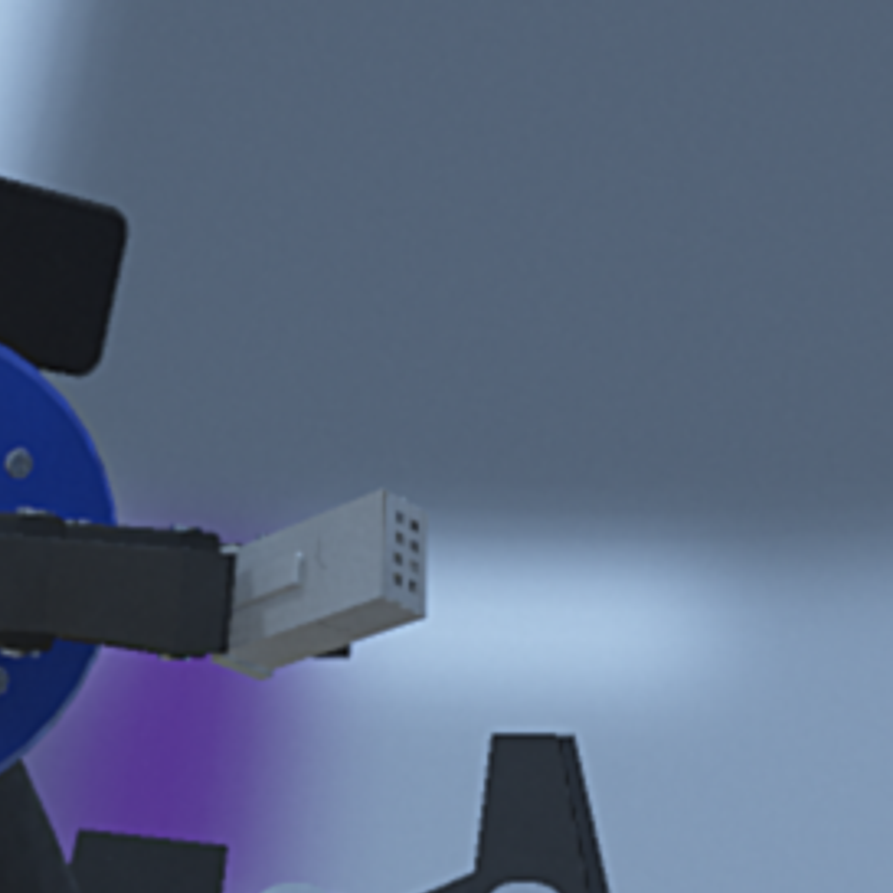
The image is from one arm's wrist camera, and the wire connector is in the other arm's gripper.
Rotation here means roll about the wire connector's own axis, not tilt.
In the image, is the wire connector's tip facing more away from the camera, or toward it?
Toward

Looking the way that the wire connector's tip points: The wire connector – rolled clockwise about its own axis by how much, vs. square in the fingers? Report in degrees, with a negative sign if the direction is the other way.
-14
